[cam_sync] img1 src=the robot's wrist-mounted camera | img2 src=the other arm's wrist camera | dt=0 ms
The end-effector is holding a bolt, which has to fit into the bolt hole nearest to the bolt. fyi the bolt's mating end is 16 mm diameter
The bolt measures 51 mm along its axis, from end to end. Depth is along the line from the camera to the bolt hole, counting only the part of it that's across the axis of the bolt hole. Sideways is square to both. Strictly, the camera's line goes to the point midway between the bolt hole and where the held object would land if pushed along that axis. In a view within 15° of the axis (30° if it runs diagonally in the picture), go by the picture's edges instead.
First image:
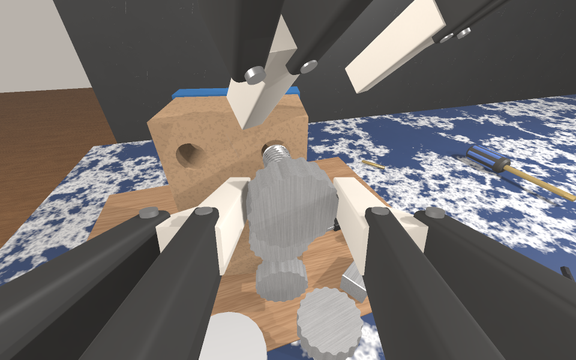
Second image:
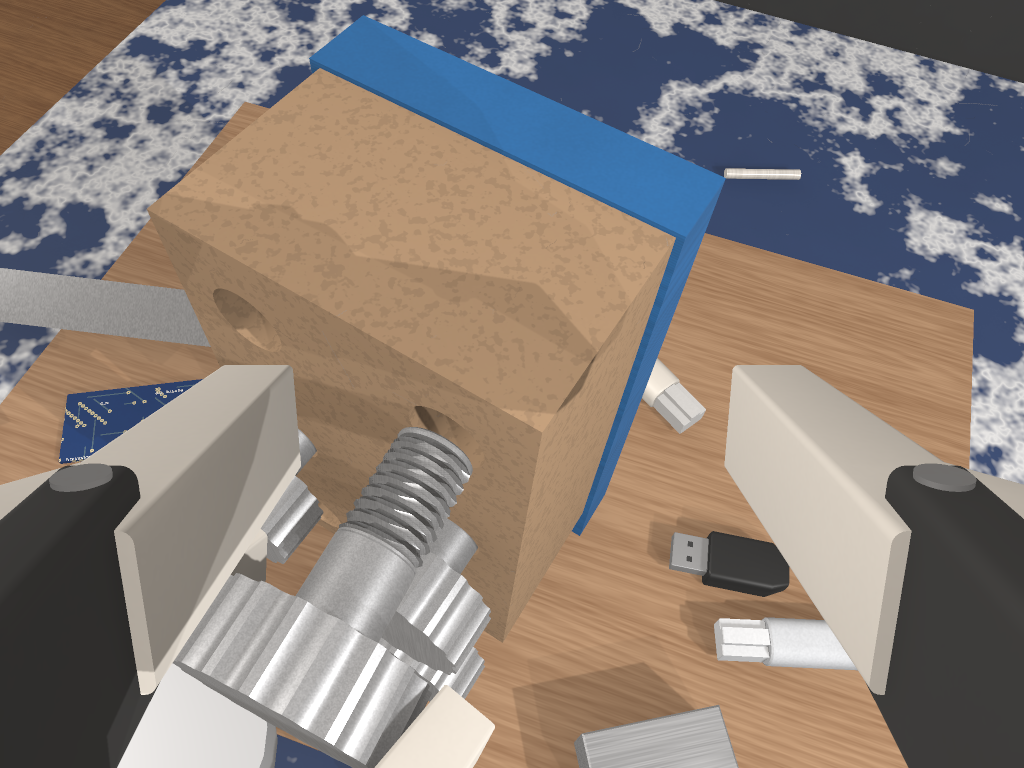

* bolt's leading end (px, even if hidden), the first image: (275, 156)
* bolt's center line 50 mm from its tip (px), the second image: (282, 711)
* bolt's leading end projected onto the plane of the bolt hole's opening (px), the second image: (446, 438)
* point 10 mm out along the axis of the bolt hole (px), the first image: (276, 161)
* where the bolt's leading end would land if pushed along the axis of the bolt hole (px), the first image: (275, 154)
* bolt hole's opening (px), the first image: (275, 153)
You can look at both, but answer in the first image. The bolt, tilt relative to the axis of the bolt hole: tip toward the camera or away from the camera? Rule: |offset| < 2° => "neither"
neither
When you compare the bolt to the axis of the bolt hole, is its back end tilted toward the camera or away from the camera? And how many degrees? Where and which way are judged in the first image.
0°
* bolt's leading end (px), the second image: (436, 451)
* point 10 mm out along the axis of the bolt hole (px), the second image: (414, 478)
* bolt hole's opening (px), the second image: (446, 437)
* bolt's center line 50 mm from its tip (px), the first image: (294, 212)
